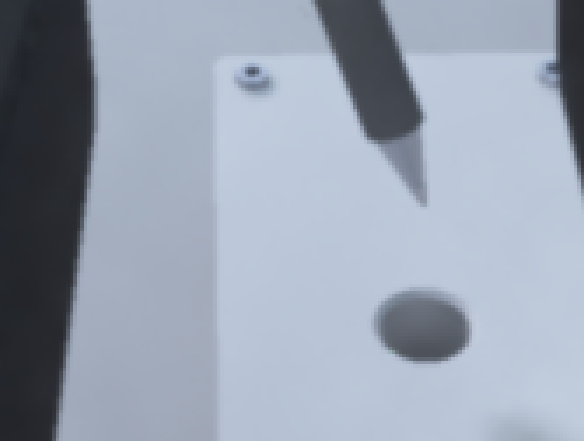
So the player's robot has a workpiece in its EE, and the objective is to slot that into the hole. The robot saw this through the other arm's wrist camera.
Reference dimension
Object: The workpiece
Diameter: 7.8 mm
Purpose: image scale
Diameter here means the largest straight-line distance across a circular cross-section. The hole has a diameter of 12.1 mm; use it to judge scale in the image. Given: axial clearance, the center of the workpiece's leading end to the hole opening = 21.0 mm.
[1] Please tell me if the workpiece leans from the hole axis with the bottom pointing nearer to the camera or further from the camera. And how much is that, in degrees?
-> 14° nearer
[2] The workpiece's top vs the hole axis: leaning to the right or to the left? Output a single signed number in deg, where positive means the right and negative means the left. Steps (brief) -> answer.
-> Bottom at x=424, y=205
20 mm back along its center line: x=372, y=67
If it were straight, that would be at x=431, y=82
The difference has a component of 60.1 px to the left
At about 8.26 px/mm, that's 60.1 / 8.26 = 7.3 mm
Its top leans asin(7.3 / 20) = 21° that way, so its bottom points to the right
Final answer: -21
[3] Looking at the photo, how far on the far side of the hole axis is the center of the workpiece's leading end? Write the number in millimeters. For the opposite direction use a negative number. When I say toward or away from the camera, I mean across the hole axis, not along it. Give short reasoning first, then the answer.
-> Bottom at x=424, y=205, hole at x=425, y=325
Gap along the axis ≈ 21.0 mm
Pushed straight in, it lands at x=417, y=323
Its miss has a component of 0.8 px further from the camera
Scale that way ≈ 5.4 px/mm
Offset = 0.8 / 5.4 = 0.1 mm
Final answer: +0.1
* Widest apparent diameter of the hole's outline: 92 px
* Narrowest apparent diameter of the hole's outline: 65 px
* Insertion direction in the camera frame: [-0.05, 0.74, 0.67]
